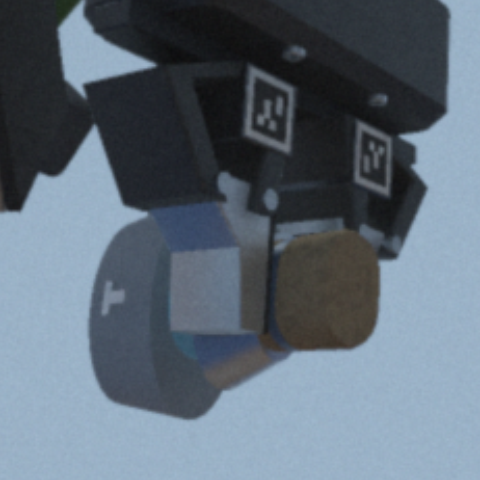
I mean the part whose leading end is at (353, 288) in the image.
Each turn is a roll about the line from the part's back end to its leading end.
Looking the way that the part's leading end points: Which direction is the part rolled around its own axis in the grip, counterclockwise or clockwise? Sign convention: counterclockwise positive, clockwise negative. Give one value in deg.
+3
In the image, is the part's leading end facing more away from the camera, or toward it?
toward
